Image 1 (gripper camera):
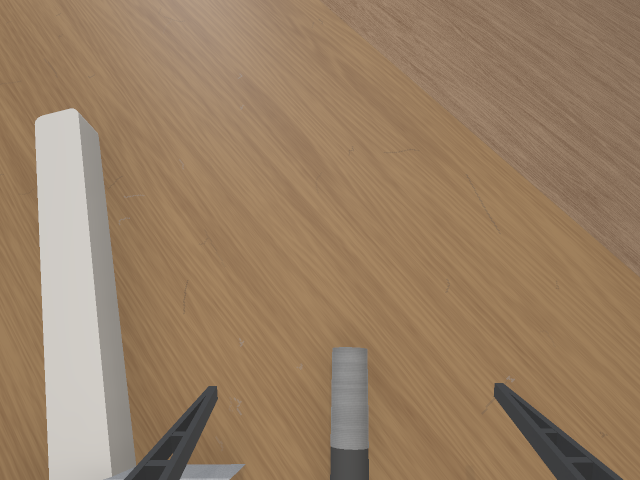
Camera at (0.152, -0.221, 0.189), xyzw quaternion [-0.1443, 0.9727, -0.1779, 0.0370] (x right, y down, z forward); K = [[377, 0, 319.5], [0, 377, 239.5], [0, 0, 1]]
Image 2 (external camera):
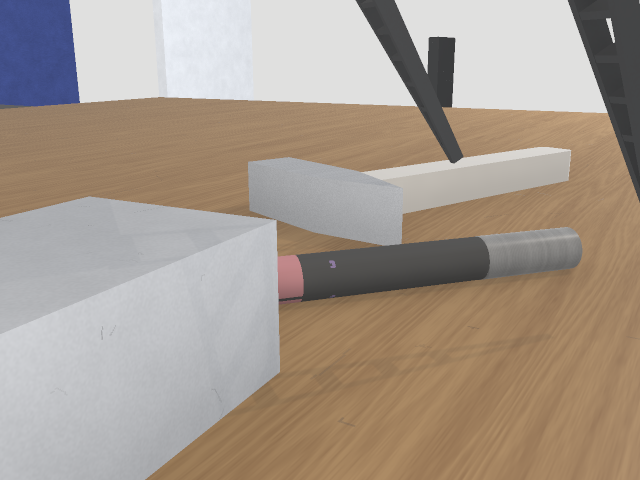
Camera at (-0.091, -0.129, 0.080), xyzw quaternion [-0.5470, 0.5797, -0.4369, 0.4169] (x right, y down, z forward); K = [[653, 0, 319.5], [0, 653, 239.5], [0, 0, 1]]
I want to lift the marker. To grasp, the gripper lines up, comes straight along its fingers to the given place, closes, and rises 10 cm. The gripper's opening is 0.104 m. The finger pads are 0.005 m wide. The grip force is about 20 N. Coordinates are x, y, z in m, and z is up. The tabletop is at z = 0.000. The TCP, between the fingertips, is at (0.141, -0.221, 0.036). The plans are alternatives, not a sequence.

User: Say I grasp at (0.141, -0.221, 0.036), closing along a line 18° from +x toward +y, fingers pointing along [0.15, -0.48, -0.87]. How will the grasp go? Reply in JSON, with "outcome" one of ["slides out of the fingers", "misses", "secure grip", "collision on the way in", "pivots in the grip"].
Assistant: {"outcome": "misses"}

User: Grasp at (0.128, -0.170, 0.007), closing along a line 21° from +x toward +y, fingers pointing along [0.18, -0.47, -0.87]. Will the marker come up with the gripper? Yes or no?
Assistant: Yes

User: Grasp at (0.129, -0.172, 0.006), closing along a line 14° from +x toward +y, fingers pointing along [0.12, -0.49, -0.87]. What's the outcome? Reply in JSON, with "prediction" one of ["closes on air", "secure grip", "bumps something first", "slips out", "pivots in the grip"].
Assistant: {"prediction": "secure grip"}

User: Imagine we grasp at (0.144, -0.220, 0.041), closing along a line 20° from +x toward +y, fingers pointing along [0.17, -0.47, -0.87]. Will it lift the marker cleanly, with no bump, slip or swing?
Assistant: No.

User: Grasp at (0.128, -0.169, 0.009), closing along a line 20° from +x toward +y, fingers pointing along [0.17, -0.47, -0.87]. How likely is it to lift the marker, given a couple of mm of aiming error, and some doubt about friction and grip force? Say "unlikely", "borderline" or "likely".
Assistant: likely

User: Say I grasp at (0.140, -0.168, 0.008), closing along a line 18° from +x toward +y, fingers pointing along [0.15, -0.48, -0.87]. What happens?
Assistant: It's held firmly, and lifts cleanly.

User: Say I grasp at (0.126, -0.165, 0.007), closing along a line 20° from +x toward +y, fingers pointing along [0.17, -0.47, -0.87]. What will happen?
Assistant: It's held firmly, and lifts cleanly.
